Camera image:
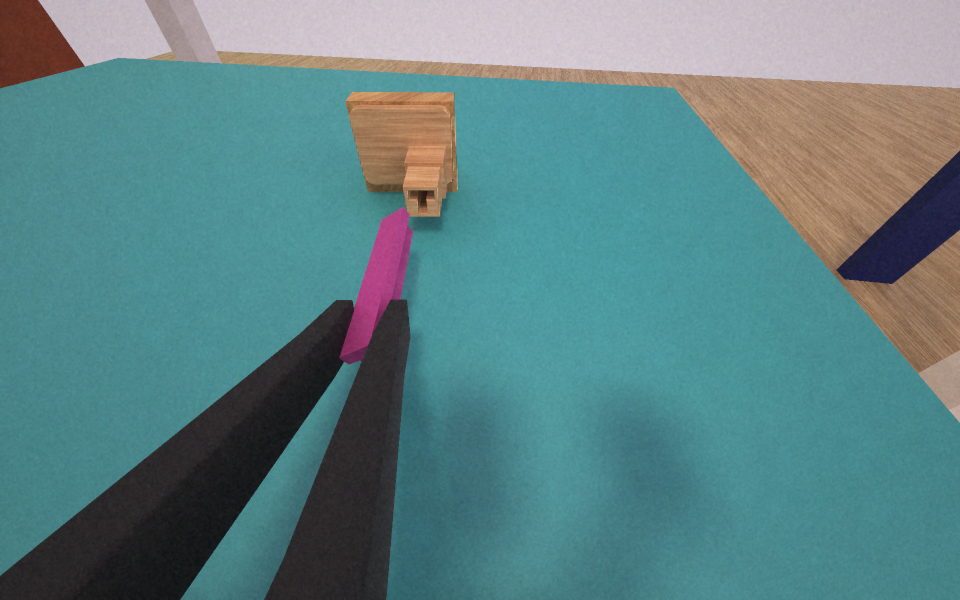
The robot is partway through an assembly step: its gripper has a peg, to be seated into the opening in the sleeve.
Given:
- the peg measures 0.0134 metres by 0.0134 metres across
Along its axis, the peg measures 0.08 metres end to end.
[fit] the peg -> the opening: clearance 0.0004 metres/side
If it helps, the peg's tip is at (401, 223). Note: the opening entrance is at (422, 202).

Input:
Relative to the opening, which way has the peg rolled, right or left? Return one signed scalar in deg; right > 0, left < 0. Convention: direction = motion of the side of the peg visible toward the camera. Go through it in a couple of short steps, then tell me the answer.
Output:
Across its tip, its midline runs from (392, 213) to (410, 233)
Matched to the opening, that would run from (399, 211) to (403, 234)
So it's rolled about 31° left
Answer: -31
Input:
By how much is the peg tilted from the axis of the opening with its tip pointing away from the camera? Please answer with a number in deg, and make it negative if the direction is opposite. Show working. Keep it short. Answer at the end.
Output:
If it were straight, the peg would be seen about 35° from end-on
It's seen about 35° from end-on
Its tail end leans 35 - 35 = 0°
Answer: 0
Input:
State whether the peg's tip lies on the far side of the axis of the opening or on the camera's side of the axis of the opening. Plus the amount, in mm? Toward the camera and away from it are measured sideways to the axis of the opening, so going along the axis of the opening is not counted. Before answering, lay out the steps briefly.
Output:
Tip at (401, 223), opening at (422, 202)
Gap along the axis ≈ 30.0 mm
Pushed straight in, it lands at (409, 192)
Its miss has a component of 6.1 px towards the camera
Scale that way ≈ 1.58 px/mm
Offset = 6.1 / 1.58 = 3.9 mm
Answer: camera's side, 3.9 mm
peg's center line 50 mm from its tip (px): (384, 296)
